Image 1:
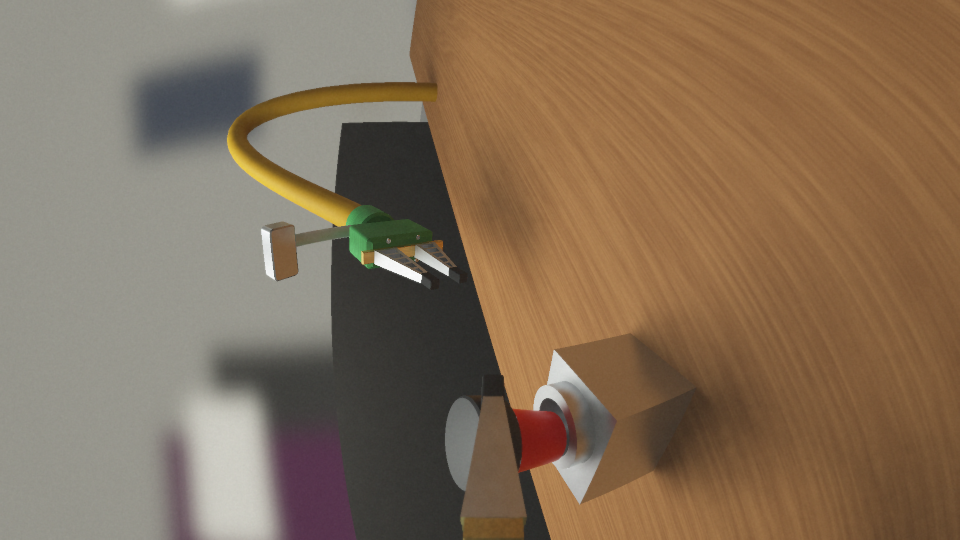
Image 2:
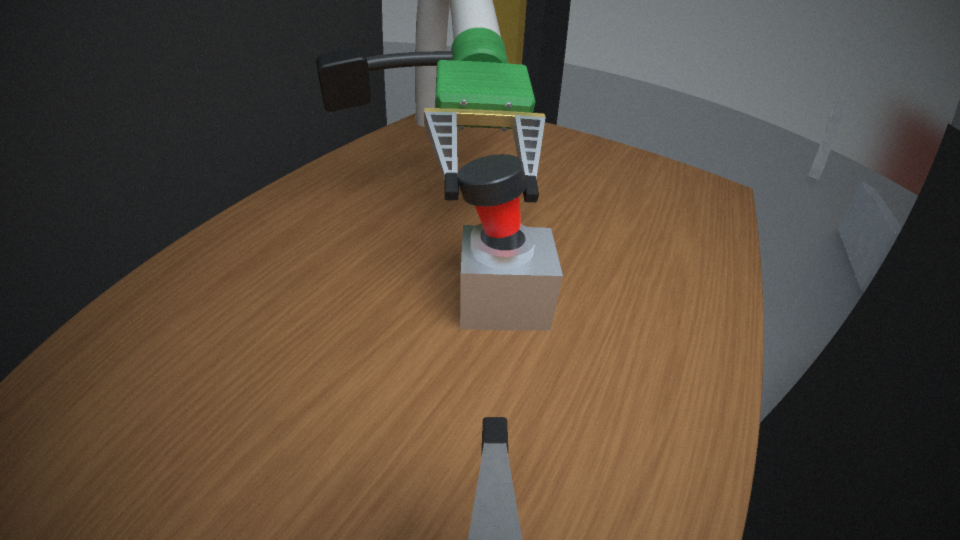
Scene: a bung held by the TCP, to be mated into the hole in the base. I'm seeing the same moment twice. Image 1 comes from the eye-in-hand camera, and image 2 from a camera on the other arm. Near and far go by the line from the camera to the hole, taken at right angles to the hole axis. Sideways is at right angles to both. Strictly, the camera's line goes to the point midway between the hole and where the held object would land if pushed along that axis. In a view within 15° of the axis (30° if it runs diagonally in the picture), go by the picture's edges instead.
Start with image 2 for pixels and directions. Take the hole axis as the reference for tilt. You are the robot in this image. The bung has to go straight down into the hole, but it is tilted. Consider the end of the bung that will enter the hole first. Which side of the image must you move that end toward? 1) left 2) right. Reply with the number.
1

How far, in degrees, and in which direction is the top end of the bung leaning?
14.5° to the left

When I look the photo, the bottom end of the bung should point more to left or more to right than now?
left

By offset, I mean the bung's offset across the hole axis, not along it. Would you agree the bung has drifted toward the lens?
No

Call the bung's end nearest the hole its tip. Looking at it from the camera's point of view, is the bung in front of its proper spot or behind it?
behind
